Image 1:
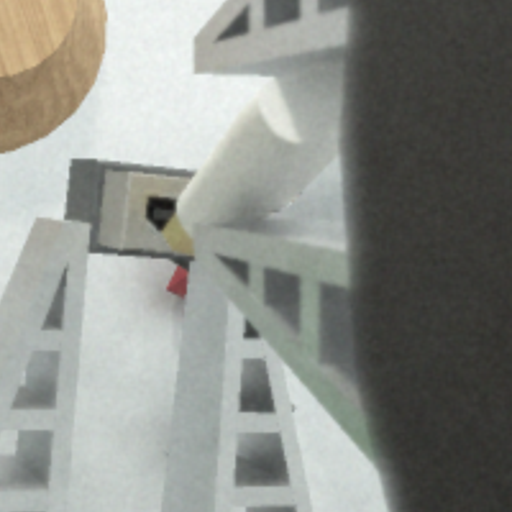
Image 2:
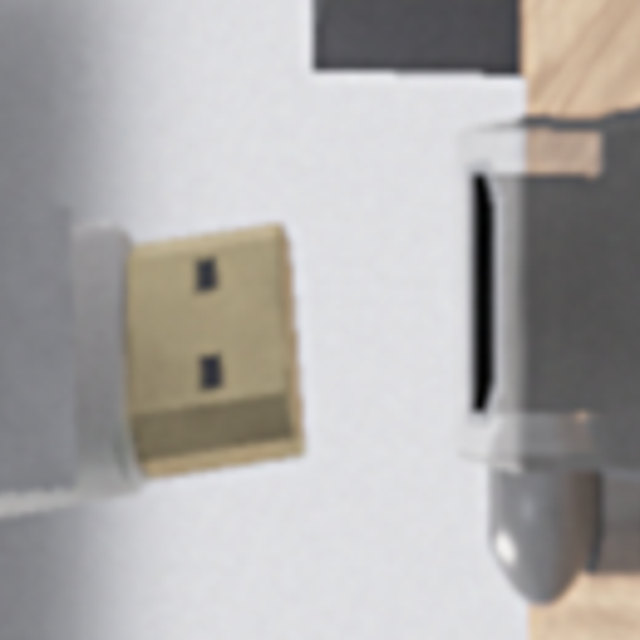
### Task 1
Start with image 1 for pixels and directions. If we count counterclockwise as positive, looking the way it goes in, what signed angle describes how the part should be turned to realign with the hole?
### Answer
-30°
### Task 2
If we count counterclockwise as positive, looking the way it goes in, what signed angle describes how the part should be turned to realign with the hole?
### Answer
-30°
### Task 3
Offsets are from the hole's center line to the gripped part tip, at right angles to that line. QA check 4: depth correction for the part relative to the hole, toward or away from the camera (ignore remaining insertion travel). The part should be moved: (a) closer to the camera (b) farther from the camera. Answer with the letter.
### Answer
b
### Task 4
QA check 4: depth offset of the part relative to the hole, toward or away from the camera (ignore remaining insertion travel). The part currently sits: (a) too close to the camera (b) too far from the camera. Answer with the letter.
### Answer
a
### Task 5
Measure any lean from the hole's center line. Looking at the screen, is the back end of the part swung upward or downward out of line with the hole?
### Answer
upward
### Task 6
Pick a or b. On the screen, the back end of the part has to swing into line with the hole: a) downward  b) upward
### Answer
a
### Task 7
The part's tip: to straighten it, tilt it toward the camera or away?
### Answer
Toward, by 11°.
